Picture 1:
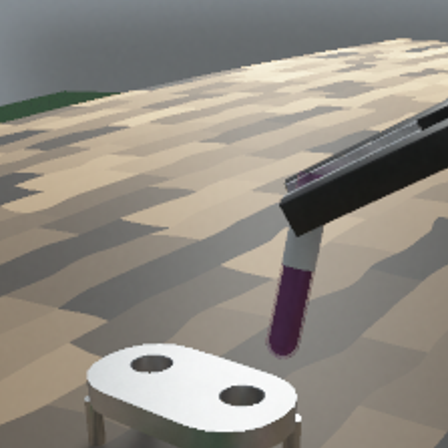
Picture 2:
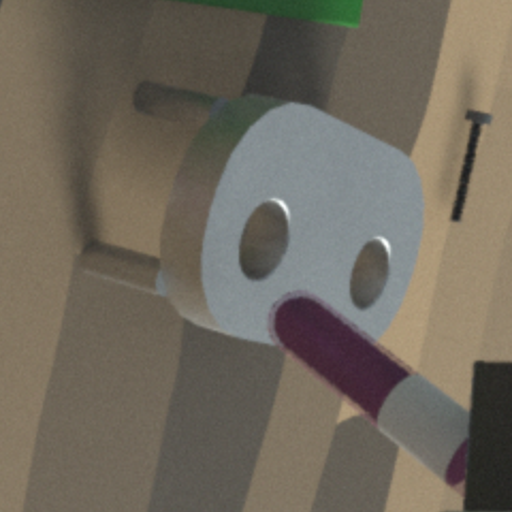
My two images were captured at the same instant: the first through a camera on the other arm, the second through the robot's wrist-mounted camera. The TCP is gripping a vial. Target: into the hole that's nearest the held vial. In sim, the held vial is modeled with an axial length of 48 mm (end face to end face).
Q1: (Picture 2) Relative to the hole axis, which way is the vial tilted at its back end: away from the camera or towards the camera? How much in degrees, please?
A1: 1 degree towards

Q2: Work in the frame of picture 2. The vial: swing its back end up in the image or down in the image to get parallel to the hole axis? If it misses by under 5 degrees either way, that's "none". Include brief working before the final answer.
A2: Tip at (278, 306)
30 mm back along its center line: (433, 428)
If it were straight, that would be at (464, 360)
The difference has a component of 73.4 px down in the image
At about 7.88 px/mm, that's 73.4 / 7.88 = 9.3 mm
Its back end leans asin(9.3 / 30) = 18° that way, so its tip points up in the image
=> Up

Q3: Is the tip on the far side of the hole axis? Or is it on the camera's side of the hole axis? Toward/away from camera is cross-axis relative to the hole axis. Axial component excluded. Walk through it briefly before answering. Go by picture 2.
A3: Picture 2: tip at (278, 306), hole at (265, 240)
Picture 1: tip at (279, 358), hole at (242, 395)
Let g be the gap along the axis, d the offset away from picture 2's camera, and s the offset downward in picture 2
s ≈ 8.4 mm
In picture 2 it looks 4.3 mm out along the axis: 0.83 g + 0.56 d - 0.01 s = 4.3
In picture 1 it looks 10.0 mm across the axis (right is positive): -0.77 d + 0.63 s = 10.0
Solving: g = 9.4 mm, d = -6.1 mm
=> Camera's side
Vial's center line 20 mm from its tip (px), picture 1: (295, 283)
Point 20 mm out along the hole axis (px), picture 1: (240, 325)
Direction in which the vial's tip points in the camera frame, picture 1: [-0.17, 0.95, 0.27]
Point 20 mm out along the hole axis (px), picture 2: (379, 271)
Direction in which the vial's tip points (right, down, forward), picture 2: [-0.75, -0.44, 0.49]
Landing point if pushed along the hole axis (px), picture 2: (225, 290)
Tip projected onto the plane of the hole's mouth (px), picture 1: (279, 390)
